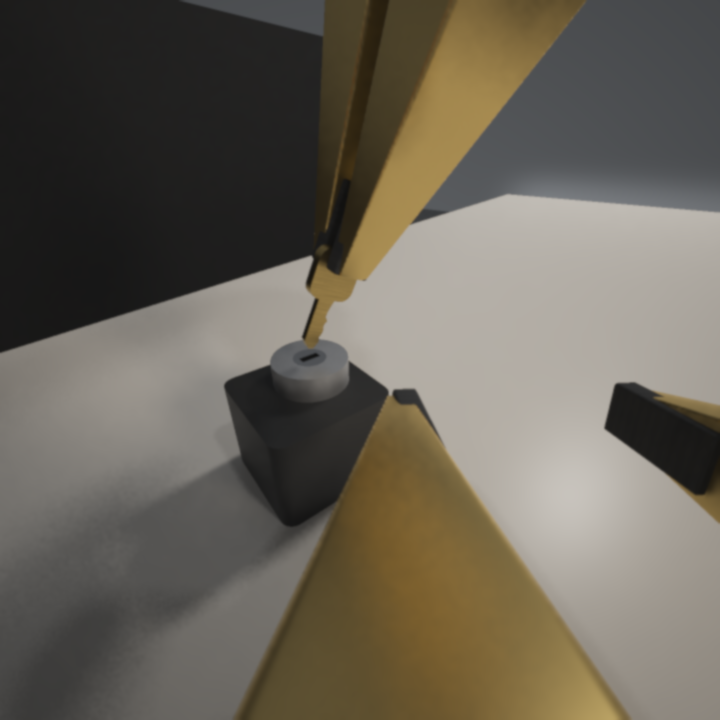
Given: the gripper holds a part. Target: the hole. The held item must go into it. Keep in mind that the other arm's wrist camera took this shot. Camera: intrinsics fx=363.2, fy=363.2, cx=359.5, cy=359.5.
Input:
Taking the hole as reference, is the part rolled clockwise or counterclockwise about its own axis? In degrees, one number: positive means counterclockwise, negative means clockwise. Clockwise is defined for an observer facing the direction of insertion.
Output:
-2
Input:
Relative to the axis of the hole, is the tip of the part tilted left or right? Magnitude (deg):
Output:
left, 22°
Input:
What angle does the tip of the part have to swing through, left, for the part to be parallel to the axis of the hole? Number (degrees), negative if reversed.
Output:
-22
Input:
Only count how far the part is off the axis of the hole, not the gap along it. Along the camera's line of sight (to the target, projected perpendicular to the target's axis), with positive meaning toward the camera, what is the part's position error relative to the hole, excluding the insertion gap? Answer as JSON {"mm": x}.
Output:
{"mm": 3.4}
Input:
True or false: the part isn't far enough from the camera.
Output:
True
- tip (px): (308, 346)
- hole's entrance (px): (309, 357)
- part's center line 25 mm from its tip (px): (330, 285)
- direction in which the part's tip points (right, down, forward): [-0.36, 0.85, 0.38]
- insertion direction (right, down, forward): [0.00, 0.85, 0.53]
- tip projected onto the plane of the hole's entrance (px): (310, 361)
